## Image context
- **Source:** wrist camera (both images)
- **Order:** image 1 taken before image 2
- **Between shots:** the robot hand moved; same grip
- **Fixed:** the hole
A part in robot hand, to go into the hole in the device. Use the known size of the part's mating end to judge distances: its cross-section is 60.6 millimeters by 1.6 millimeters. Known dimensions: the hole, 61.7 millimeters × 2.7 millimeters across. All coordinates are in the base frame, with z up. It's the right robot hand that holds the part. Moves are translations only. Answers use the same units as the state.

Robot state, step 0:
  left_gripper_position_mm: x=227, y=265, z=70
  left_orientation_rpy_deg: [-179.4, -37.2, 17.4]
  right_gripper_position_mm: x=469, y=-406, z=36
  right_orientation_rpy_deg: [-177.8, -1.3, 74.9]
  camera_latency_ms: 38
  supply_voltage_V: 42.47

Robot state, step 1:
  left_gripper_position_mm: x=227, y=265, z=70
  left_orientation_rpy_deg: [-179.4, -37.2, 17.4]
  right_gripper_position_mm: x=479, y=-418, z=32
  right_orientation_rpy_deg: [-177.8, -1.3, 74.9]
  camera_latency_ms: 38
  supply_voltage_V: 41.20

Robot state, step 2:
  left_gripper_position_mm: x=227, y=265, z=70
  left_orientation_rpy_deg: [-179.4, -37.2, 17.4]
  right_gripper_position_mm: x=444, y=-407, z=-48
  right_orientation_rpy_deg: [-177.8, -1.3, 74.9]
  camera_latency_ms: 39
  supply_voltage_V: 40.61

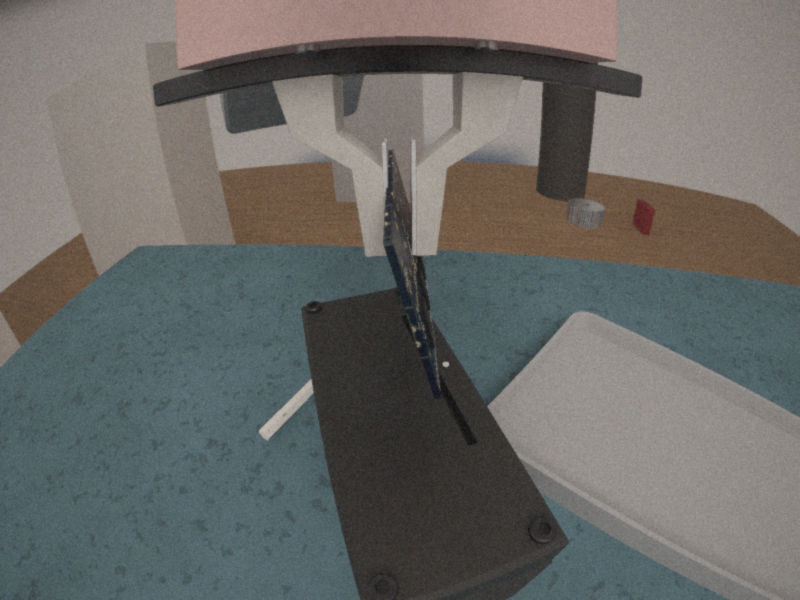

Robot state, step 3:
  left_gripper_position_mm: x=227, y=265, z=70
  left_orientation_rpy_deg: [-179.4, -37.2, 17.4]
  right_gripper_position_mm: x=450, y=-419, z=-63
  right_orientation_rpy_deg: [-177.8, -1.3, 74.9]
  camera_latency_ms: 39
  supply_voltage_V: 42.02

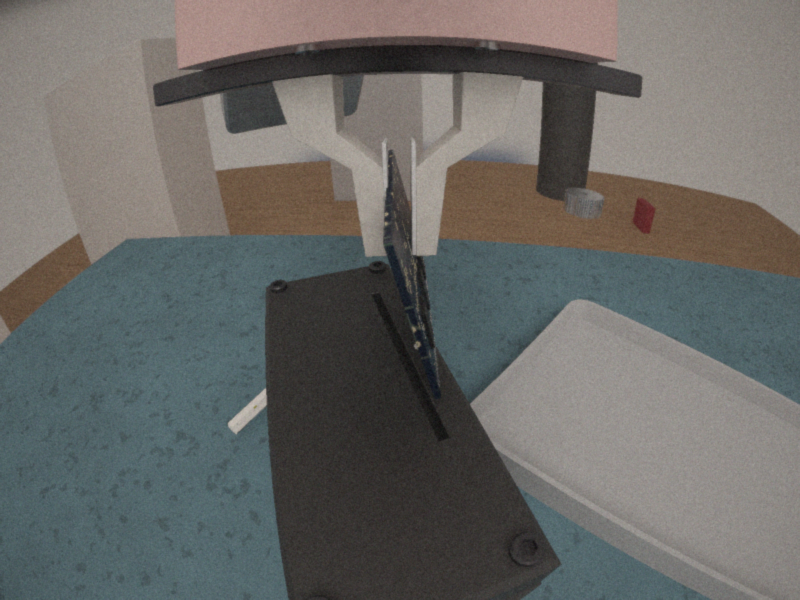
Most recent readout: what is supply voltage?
42.02 V
